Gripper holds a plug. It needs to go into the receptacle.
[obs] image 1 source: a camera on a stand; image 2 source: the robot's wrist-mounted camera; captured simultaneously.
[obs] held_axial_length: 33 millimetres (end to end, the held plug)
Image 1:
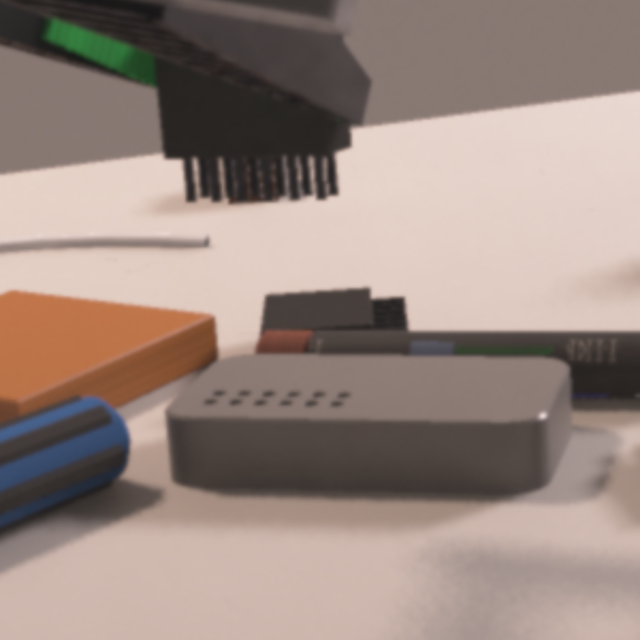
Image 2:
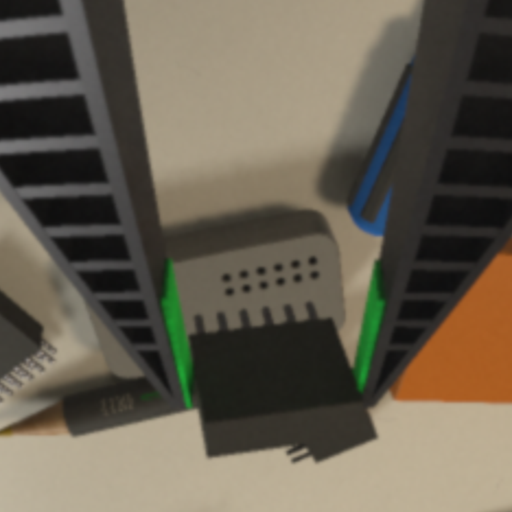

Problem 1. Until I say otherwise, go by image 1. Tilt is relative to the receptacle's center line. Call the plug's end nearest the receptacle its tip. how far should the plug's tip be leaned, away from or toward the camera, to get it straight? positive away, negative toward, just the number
+5°

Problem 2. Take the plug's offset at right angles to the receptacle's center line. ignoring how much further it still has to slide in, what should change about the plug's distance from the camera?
make it farther
